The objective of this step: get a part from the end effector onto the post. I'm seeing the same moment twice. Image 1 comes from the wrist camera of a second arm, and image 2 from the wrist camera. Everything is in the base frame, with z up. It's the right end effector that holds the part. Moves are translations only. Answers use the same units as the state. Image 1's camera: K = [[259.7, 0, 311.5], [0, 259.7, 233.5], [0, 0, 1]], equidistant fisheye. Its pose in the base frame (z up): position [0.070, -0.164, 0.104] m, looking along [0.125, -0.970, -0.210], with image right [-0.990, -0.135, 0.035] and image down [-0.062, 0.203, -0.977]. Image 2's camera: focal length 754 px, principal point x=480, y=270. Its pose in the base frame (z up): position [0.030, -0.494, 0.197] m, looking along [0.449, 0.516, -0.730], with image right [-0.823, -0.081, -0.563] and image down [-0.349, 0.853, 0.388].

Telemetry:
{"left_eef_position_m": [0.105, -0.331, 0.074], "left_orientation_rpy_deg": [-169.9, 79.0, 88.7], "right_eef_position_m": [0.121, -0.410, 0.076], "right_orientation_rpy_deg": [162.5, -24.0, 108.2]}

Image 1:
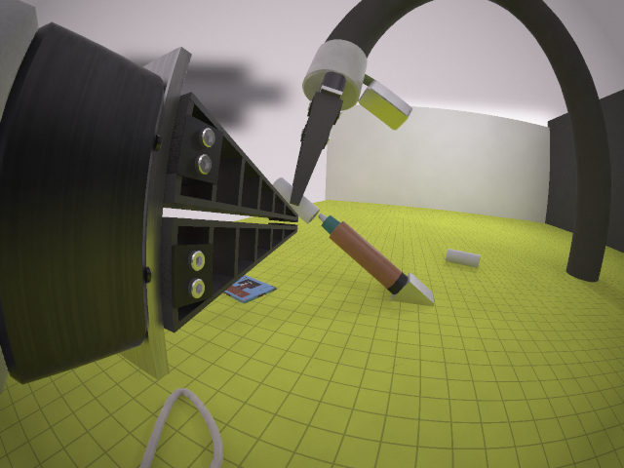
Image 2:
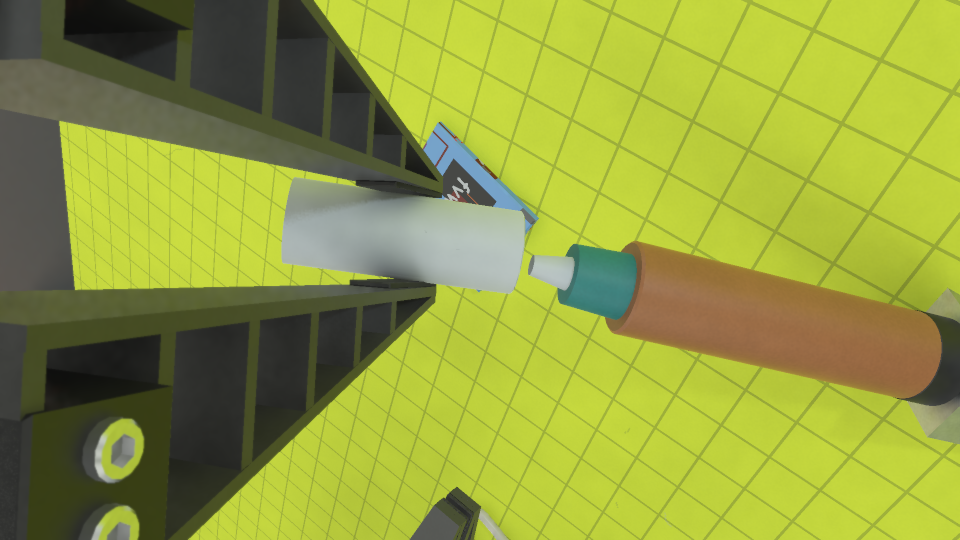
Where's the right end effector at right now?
[0.121, -0.410, 0.076]
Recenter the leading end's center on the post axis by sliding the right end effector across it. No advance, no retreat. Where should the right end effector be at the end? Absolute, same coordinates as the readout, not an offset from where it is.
[0.118, -0.411, 0.080]
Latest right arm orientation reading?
[162.5, -24.0, 108.2]
